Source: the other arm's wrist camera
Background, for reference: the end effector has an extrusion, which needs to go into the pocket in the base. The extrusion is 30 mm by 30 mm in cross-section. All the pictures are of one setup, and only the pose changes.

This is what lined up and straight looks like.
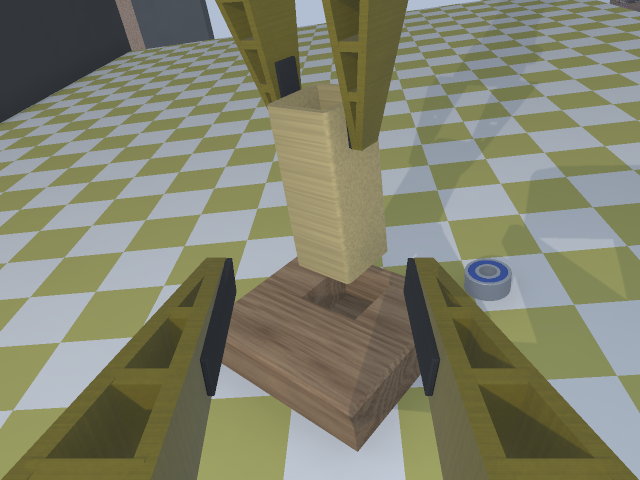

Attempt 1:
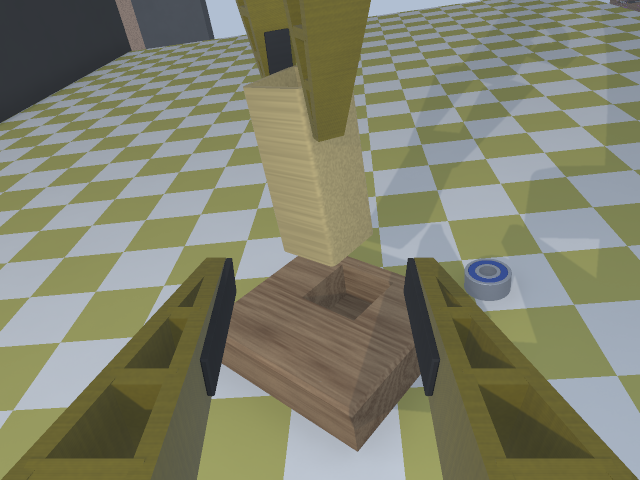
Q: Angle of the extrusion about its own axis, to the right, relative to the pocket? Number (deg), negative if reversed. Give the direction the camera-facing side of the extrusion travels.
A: 1
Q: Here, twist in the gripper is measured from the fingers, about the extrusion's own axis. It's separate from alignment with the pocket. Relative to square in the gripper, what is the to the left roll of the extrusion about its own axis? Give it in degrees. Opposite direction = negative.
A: -26
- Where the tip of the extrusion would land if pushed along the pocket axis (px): [336, 289]
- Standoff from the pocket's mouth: 27.0 mm

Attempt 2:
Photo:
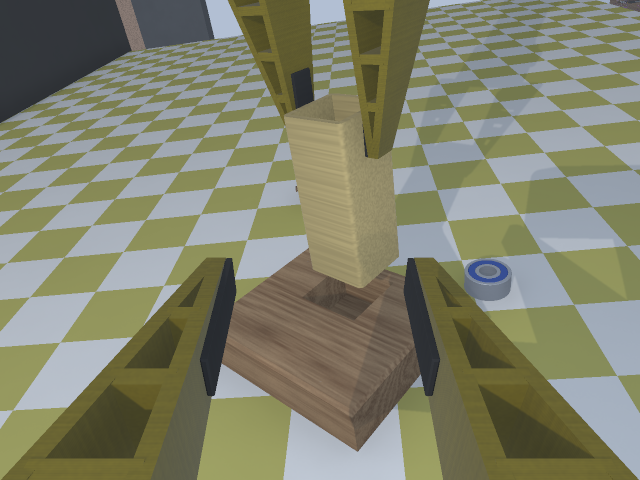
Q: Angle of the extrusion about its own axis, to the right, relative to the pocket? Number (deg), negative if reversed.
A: -1
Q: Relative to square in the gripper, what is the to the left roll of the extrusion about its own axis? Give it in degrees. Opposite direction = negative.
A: 3
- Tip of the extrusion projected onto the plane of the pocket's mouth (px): [358, 284]
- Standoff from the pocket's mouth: 13.1 mm

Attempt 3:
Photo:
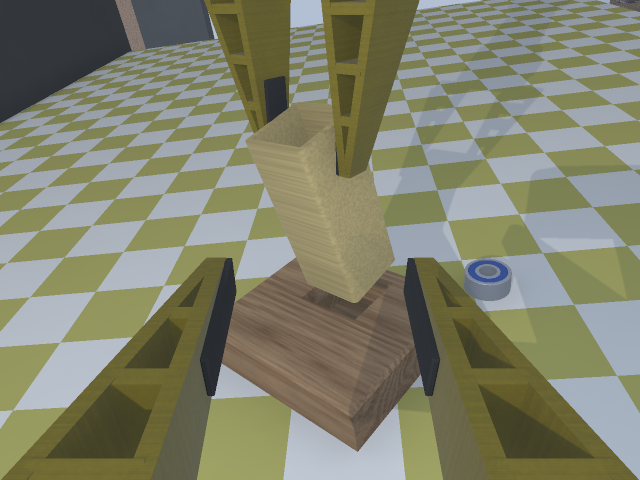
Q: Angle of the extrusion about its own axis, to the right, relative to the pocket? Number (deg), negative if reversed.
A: -2
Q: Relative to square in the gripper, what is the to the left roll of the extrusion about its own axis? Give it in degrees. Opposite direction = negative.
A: 3
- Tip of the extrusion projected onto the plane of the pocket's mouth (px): [354, 297]
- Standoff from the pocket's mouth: 15.7 mm
